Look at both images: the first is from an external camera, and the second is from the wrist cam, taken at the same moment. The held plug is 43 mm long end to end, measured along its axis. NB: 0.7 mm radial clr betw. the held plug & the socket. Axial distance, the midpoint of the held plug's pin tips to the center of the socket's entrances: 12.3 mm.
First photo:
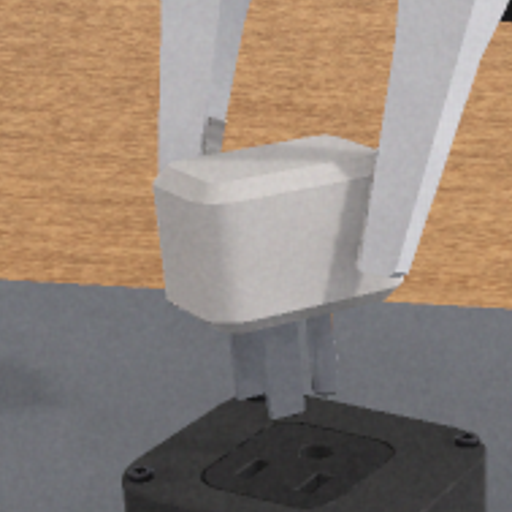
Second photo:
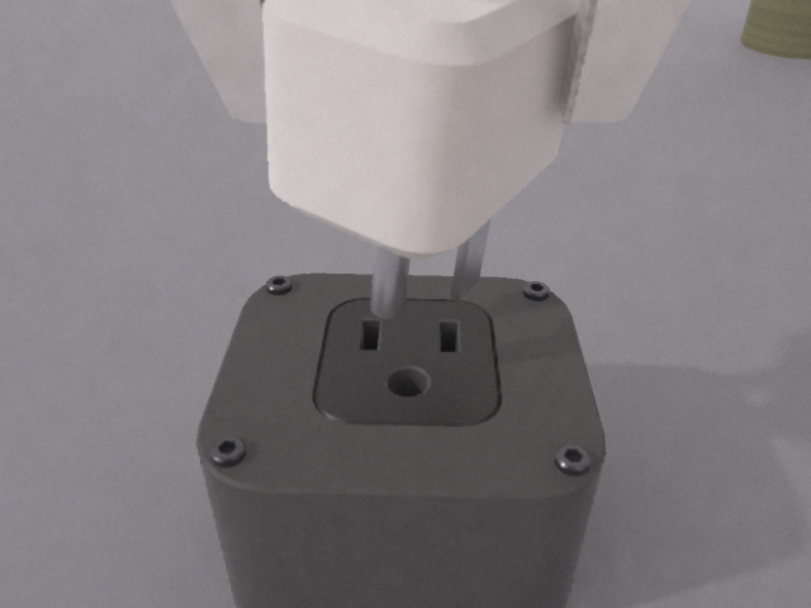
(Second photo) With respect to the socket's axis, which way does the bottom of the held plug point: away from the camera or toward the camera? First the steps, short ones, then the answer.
If it were straight, the held plug would be seen about 55° from end-on
It's seen about 53° from end-on
Its rear end leans 55 - 53 = 2° toward the camera, so its bottom points away from the camera
Final answer: away
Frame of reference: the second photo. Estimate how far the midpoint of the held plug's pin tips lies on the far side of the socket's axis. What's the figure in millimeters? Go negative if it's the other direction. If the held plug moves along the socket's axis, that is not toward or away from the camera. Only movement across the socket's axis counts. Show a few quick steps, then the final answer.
The second photo: bottom at (409, 290), socket at (408, 354)
The first photo: bottom at (296, 399), socket at (299, 463)
Let g be the gap along the axis, d the offset away from the second photo's camera, and s the offset to the right in the second photo
s ≈ 0.0 mm
In the second photo it looks 9.3 mm out along the axis: 0.76 g + 0.65 d = 9.3
In the first photo it looks 11.1 mm out along the axis: 0.9 g - 0.37 d + 0.23 s = 11.1
Solving: g = 12.3 mm, d = -0.1 mm
Final answer: -0.1
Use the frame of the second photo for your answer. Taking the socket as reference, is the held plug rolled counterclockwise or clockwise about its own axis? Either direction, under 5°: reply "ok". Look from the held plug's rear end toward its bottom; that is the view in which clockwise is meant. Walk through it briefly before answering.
Across its bottom, its midline runs from (368, 272) to (452, 309)
Matched to the socket, that would run from (360, 286) to (458, 294)
So it's rolled about 30° clockwise
Final answer: clockwise
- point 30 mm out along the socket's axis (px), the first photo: (291, 305)
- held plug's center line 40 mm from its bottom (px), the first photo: (274, 174)
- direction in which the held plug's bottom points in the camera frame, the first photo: [0.04, 0.93, 0.37]
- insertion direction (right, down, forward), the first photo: [-0.02, 0.90, 0.44]
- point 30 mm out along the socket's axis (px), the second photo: (411, 178)
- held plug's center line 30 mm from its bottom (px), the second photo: (432, 89)
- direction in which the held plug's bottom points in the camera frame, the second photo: [-0.09, 0.79, 0.61]
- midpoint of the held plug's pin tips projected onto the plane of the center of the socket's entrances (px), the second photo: (408, 355)
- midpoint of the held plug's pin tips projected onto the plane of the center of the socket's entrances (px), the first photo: (299, 462)
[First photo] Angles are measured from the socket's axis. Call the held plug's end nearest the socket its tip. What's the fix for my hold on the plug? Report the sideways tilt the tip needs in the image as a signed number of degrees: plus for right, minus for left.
-3°
